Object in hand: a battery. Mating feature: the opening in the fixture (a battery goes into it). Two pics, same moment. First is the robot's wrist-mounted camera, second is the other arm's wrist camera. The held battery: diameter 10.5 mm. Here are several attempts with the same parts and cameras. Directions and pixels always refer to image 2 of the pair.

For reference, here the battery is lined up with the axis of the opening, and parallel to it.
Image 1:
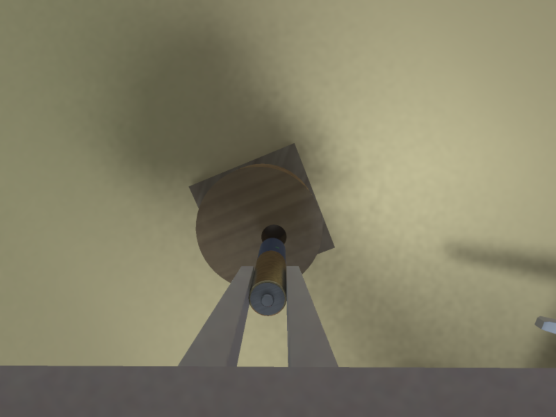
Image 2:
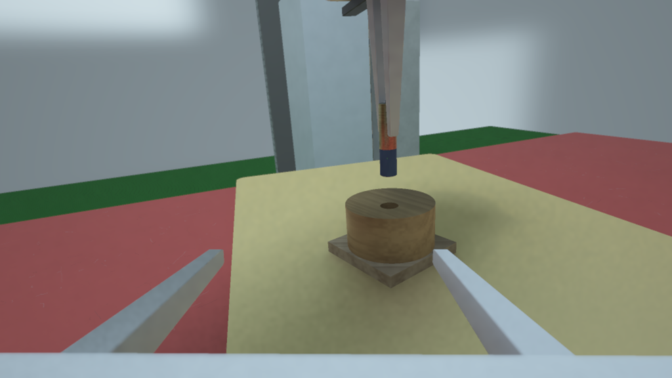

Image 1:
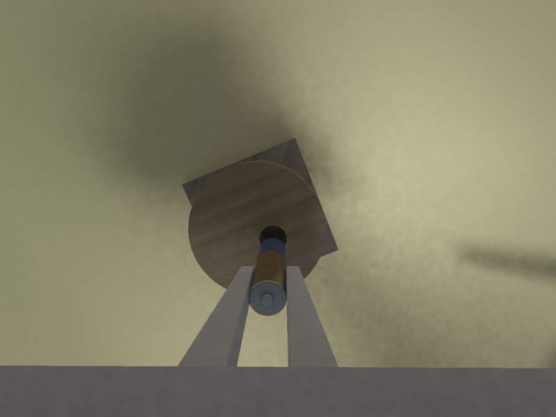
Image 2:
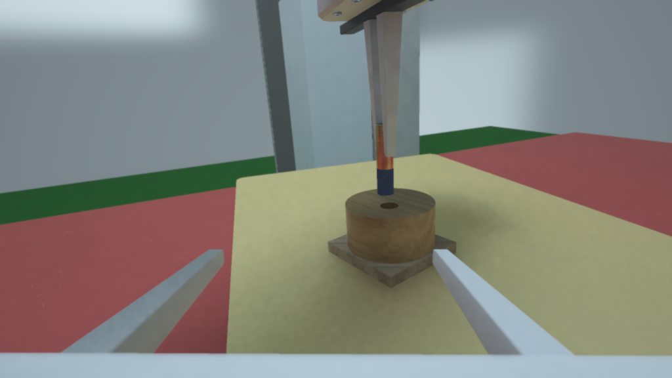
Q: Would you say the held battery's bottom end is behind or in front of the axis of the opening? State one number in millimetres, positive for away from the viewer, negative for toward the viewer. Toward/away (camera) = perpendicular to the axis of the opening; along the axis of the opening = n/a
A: -0.9

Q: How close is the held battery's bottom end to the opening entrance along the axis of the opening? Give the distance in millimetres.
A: 8.6 mm

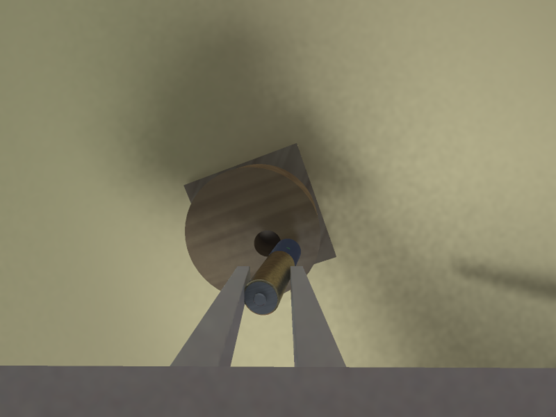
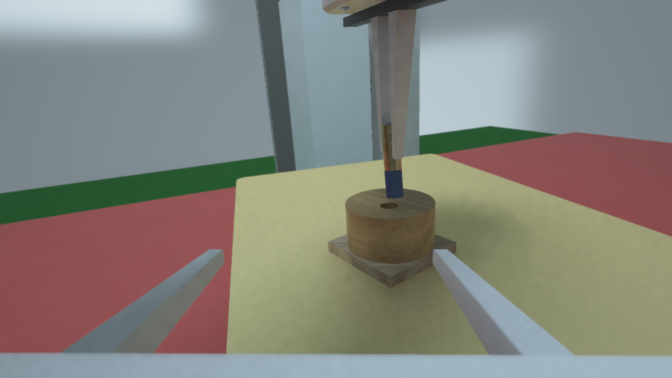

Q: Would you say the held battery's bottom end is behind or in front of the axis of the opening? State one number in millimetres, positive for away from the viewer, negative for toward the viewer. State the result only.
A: -8.5

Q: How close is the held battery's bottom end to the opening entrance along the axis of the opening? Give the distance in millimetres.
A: 8.8 mm

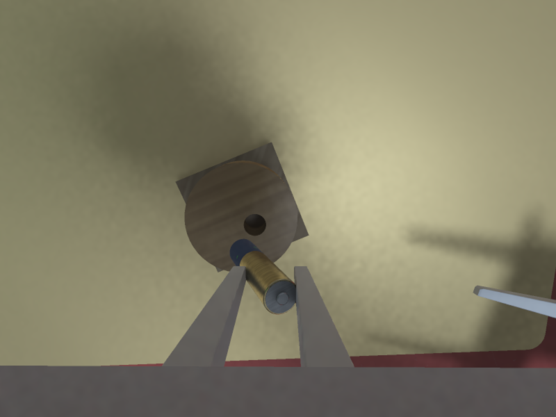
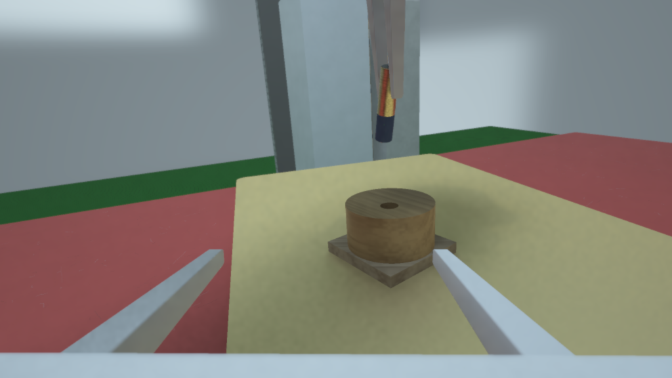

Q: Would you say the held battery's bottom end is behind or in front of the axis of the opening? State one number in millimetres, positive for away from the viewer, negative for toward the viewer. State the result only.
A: 3.9

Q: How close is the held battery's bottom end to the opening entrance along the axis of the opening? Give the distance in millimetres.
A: 42.3 mm
